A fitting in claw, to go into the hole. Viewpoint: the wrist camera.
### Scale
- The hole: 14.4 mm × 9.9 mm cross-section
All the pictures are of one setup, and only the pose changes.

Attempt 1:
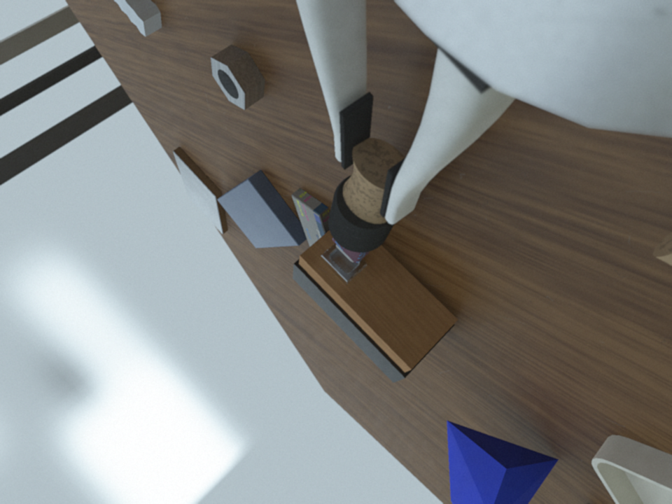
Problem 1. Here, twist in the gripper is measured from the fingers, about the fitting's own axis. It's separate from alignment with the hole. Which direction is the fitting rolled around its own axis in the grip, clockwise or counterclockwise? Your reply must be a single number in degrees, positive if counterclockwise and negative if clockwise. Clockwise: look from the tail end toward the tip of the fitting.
8

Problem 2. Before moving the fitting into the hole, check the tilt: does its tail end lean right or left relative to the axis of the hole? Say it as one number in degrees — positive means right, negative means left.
0

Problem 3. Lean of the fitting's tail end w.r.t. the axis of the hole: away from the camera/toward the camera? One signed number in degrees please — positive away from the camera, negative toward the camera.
0

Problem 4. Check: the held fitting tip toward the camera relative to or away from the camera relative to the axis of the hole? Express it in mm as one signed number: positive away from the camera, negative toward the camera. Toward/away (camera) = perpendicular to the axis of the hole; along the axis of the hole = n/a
-0.2

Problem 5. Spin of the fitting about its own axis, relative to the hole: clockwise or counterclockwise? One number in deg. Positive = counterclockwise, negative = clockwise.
0

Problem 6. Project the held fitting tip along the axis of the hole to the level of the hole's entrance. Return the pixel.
(345, 259)

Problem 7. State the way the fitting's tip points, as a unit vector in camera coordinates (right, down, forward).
[-0.11, 0.33, 0.94]

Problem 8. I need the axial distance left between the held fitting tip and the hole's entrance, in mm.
15.7 mm

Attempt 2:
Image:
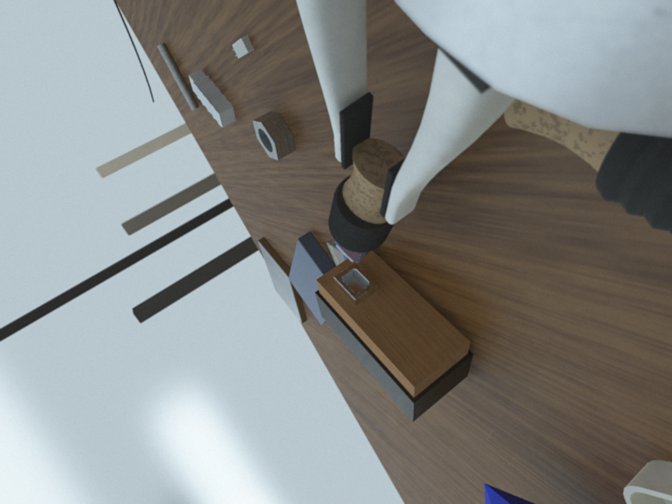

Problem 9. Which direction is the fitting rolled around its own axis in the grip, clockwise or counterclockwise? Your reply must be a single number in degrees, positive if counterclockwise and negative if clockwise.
8

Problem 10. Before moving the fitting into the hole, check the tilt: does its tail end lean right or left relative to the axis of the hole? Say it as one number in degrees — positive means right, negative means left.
11

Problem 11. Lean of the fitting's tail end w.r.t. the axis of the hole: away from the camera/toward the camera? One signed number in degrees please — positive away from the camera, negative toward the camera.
-19

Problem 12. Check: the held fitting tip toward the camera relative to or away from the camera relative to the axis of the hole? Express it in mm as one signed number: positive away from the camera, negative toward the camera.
-2.6

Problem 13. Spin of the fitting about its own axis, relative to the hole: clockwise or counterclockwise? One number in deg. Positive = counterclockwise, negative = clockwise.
8

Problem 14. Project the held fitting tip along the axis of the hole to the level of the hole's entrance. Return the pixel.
(354, 284)

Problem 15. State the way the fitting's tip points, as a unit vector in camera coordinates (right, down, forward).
[-0.11, 0.33, 0.94]

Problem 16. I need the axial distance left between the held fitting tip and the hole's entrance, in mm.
31.6 mm

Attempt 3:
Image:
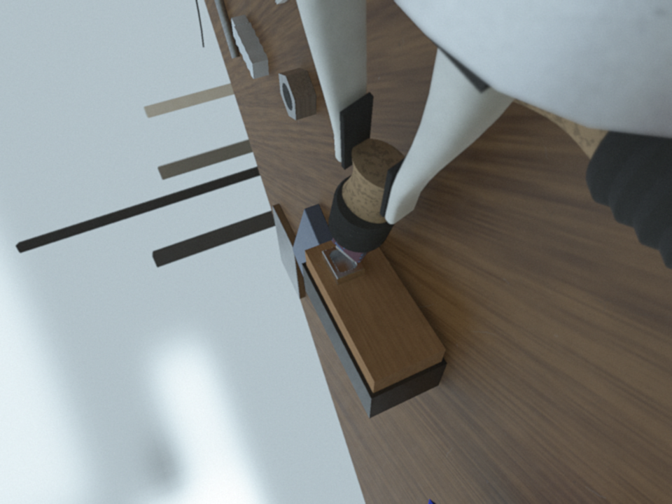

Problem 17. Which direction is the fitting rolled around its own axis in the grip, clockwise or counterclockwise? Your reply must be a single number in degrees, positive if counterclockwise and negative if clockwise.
13

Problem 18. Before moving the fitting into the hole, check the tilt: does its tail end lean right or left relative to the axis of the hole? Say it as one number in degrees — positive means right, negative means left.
8

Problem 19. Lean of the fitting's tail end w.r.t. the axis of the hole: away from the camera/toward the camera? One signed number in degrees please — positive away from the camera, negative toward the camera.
-17

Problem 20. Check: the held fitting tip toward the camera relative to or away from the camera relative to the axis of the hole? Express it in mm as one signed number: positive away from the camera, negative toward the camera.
-3.2

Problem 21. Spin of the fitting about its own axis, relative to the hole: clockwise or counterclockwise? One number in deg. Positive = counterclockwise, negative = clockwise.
26

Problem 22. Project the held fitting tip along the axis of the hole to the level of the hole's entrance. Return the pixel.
(349, 264)

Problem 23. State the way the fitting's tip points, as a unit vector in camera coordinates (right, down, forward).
[-0.11, 0.33, 0.94]

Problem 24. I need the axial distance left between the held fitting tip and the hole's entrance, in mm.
12.7 mm

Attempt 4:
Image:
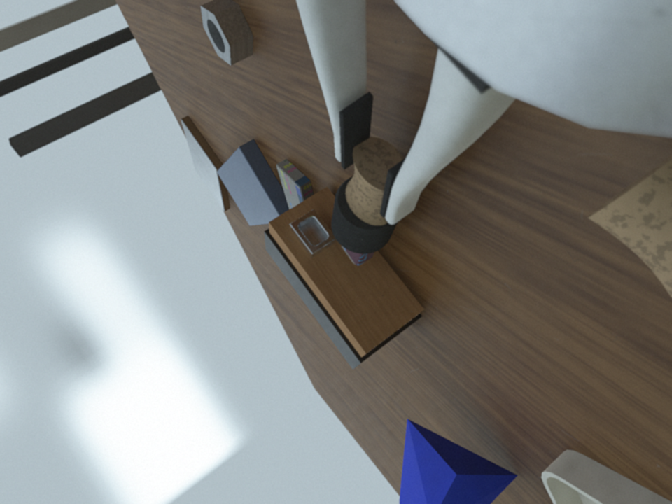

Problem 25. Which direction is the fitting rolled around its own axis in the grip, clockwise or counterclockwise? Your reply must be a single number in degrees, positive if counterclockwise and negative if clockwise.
-3

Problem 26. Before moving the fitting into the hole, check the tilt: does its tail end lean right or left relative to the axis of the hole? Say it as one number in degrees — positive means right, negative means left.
-2

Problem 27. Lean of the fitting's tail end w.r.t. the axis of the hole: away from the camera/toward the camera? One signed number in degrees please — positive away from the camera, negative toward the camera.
0

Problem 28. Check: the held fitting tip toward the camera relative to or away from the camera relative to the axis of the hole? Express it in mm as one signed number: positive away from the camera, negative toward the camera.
-6.1

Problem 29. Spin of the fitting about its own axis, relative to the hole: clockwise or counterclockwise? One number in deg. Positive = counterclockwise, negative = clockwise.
-3

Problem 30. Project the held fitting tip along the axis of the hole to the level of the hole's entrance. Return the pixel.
(353, 253)

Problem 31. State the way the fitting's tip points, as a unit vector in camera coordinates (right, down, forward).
[-0.07, 0.35, 0.93]

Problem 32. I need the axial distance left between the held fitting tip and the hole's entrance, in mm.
2.9 mm

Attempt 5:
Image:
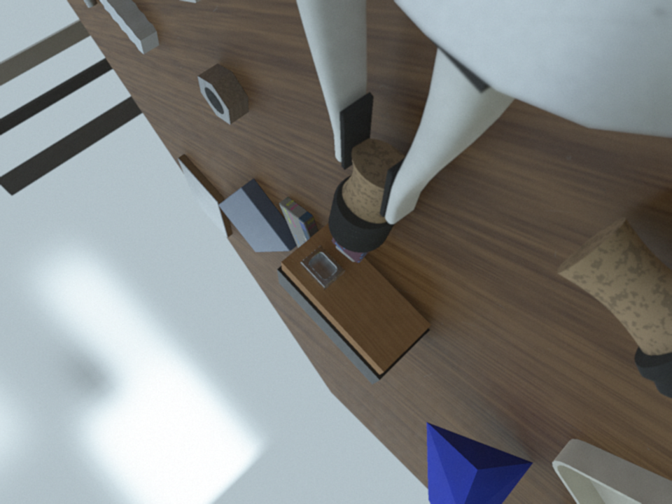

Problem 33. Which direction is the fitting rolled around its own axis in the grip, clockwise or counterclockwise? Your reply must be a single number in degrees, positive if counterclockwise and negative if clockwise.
13

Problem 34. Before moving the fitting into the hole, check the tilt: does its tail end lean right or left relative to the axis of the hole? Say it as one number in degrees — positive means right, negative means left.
2

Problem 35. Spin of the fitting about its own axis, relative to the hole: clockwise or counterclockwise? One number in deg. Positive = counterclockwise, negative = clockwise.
7

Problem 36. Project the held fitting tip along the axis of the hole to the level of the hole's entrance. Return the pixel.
(344, 268)

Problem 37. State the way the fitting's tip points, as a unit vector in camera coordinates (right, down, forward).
[-0.11, 0.33, 0.94]

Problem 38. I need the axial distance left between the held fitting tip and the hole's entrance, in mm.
30.2 mm

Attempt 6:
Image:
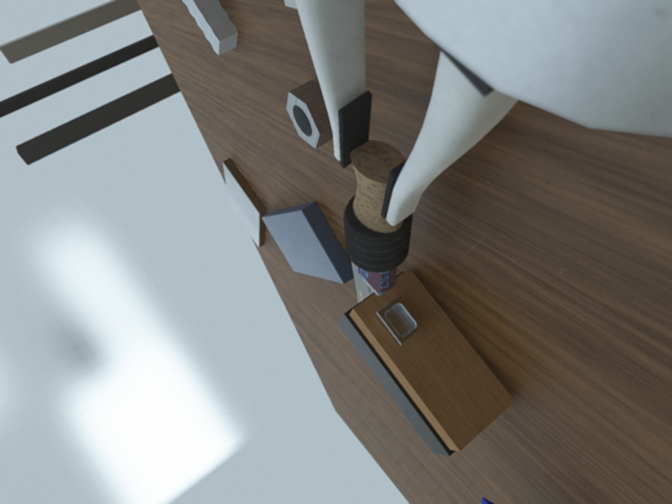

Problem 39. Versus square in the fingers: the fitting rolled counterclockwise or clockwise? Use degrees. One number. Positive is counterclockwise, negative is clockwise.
0

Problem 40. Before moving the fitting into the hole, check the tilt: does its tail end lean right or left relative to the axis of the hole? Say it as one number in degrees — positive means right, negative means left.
-10

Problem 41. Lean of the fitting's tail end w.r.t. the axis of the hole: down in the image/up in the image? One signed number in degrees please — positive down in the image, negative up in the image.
-14

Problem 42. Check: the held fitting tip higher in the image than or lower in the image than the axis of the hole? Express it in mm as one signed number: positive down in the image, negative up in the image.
-15.3

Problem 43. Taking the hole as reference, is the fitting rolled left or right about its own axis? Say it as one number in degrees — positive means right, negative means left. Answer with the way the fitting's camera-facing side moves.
0

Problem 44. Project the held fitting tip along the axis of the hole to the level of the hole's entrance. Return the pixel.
(373, 289)

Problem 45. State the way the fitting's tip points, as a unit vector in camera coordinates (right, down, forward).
[0.06, 0.55, 0.83]

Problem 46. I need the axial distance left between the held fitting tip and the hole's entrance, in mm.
9.4 mm

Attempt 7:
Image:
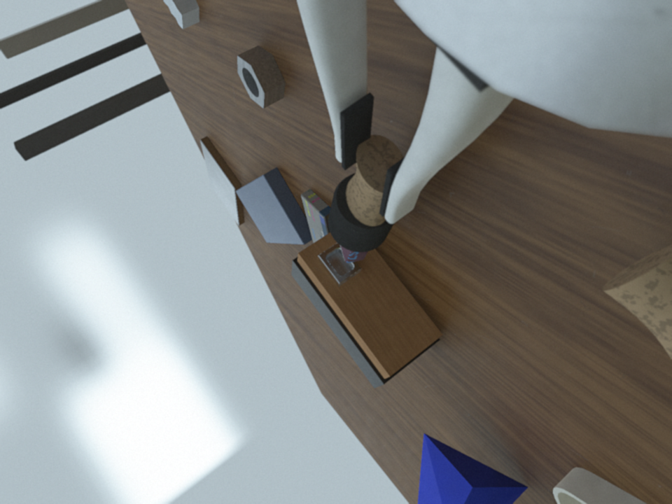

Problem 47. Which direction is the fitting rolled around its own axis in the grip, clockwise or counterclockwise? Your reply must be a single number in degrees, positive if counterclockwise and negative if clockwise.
-21

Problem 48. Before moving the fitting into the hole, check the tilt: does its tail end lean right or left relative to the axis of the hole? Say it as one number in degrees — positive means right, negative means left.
0

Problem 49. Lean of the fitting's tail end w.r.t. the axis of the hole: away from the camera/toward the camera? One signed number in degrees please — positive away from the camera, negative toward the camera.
0

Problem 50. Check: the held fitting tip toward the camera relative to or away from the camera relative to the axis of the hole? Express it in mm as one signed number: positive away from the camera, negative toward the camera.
-1.0

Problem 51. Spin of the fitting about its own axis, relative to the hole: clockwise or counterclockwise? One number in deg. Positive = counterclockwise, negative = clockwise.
-21

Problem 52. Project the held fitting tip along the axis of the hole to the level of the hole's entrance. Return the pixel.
(343, 264)

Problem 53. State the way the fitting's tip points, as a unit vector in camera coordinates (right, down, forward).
[-0.11, 0.33, 0.94]

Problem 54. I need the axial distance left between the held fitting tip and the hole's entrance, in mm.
24.6 mm

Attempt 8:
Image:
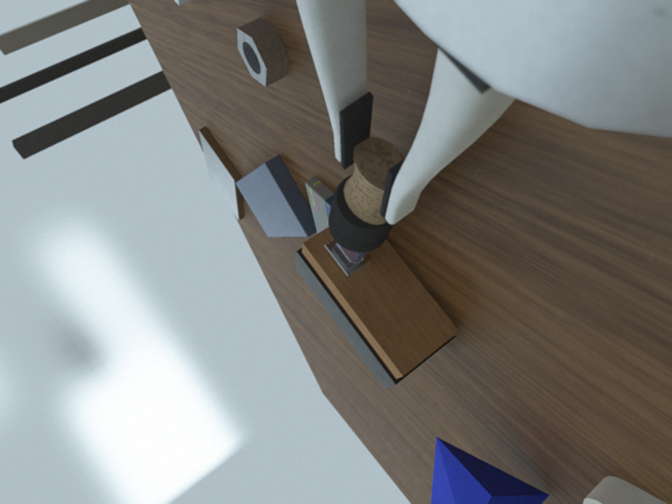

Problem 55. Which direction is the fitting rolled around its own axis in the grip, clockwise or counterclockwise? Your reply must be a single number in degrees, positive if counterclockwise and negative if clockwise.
0

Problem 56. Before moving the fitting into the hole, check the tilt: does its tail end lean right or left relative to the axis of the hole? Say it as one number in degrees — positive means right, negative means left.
0

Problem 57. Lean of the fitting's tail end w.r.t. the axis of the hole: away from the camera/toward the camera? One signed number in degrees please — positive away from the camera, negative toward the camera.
0

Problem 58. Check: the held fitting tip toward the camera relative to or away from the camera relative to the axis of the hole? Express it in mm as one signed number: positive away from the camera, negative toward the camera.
0.0

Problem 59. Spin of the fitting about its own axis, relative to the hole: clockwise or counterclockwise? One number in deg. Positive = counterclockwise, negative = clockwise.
0

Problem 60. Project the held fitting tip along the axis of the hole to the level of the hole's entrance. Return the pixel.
(348, 252)

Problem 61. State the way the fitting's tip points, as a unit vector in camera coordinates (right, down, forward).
[-0.11, 0.33, 0.94]

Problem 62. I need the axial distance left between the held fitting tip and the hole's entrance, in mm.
4.4 mm
